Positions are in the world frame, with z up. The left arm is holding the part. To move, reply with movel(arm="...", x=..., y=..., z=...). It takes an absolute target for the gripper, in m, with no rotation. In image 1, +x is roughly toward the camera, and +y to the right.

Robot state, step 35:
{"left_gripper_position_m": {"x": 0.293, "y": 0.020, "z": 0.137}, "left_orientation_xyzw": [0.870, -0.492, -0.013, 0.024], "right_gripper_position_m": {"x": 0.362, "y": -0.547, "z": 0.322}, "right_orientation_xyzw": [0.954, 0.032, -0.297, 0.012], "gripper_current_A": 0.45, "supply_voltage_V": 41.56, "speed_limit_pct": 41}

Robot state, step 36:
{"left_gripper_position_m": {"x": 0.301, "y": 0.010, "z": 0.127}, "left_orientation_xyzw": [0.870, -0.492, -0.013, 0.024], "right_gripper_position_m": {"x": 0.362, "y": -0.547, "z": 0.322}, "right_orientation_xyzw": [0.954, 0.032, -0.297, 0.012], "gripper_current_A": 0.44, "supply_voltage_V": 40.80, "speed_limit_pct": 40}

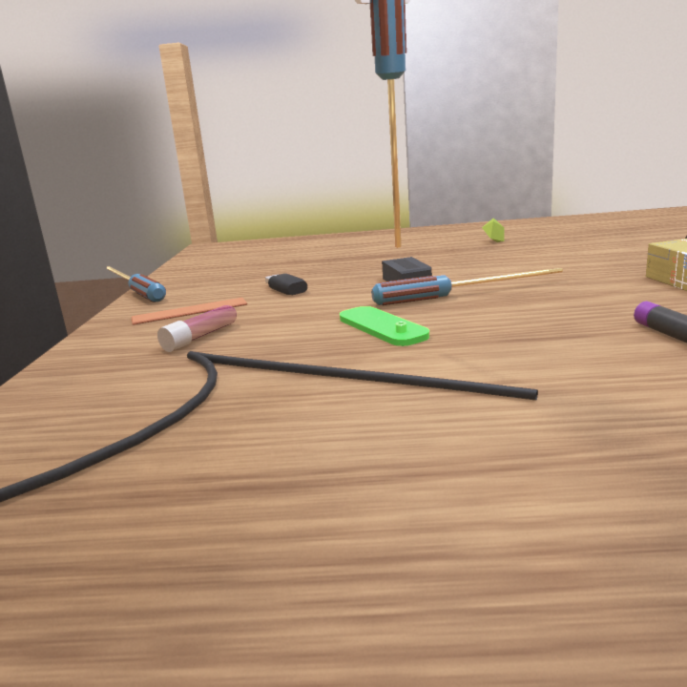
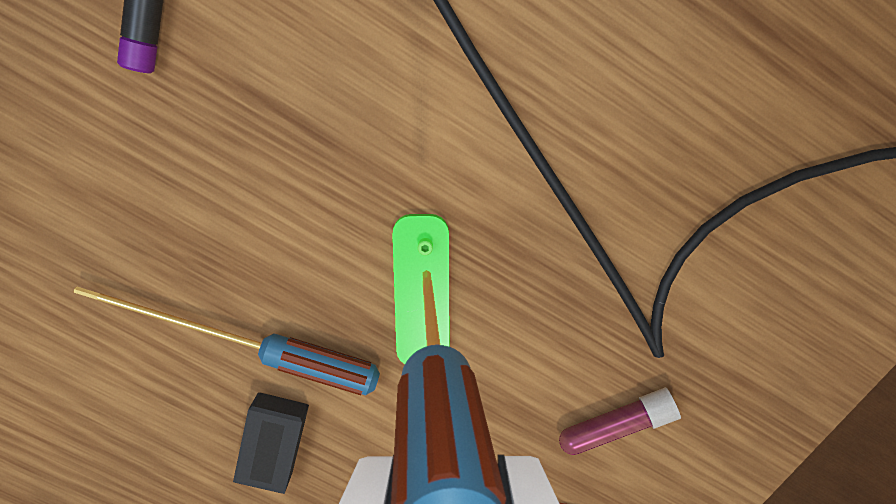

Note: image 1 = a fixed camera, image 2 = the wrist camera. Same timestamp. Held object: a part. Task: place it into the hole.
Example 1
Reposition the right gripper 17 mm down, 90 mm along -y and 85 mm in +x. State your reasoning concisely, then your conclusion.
Now at {"x": 0.362, "y": -0.547, "z": 0.322}
Move by {"x": 0.085, "y": -0.090, "z": -0.017}
x: 0.362 + 0.085 = 0.447
y: -0.547 - 0.090 = -0.637
z: 0.322 - 0.017 = 0.305
Answer: movel(arm="right", x=0.447, y=-0.637, z=0.305)
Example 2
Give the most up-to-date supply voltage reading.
40.80 V
